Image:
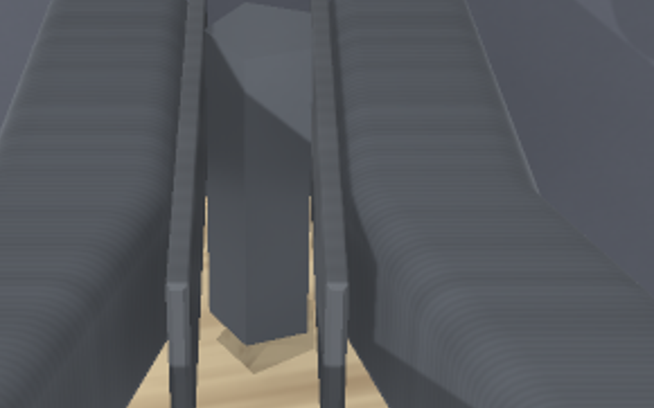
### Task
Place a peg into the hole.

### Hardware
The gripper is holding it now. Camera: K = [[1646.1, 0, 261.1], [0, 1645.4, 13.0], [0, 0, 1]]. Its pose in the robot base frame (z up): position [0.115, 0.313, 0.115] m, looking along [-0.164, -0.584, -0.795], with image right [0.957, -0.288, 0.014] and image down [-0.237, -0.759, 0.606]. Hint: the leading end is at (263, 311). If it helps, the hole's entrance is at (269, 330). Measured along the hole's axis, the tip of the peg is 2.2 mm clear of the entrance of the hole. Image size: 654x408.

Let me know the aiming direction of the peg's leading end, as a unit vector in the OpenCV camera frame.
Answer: [0.00, 0.87, 0.50]
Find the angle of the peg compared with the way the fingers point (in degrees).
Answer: 90
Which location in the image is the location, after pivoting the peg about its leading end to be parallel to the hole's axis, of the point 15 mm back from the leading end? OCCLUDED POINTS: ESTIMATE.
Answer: (217, 169)
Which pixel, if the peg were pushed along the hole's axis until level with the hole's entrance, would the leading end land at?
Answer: (269, 330)
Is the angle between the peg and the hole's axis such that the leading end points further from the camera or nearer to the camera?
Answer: nearer
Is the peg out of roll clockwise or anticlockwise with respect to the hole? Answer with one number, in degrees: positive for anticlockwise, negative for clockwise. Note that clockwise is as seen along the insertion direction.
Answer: 0
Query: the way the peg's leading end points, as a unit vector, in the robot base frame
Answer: [-0.29, -0.95, 0.13]
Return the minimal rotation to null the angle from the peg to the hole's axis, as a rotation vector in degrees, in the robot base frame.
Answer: [7, -1, 13]
